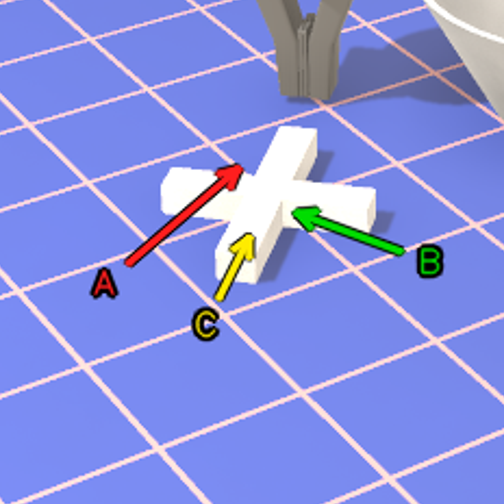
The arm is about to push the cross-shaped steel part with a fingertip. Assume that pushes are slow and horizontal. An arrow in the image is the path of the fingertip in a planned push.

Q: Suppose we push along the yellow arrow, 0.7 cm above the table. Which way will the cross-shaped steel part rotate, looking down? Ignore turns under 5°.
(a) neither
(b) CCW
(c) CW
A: a

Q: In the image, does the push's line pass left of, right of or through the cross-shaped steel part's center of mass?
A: Through it

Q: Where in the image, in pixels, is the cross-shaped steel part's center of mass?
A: (268, 201)

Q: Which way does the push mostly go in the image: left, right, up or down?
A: up

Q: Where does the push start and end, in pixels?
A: From (219, 297) to (249, 237)
